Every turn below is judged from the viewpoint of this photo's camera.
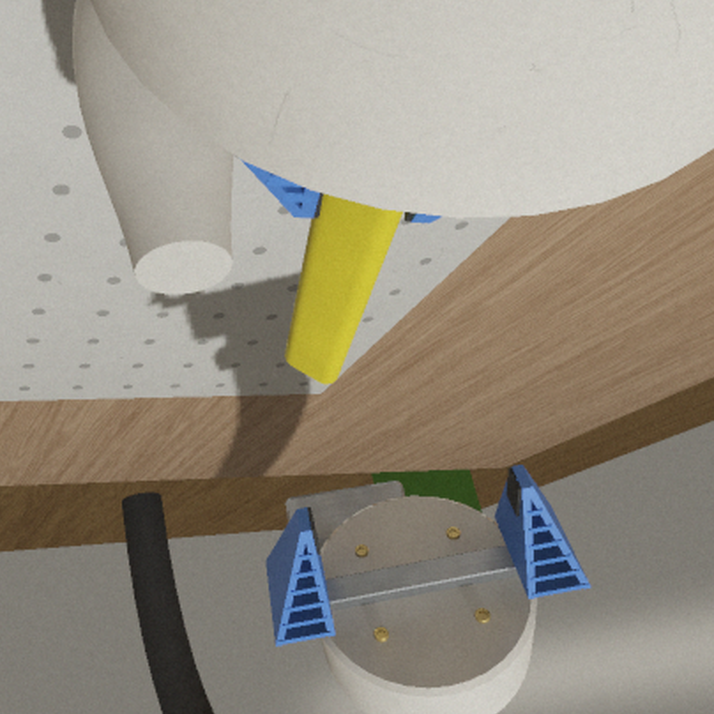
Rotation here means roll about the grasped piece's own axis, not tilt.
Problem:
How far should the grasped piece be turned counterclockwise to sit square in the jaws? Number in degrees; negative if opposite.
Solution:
30
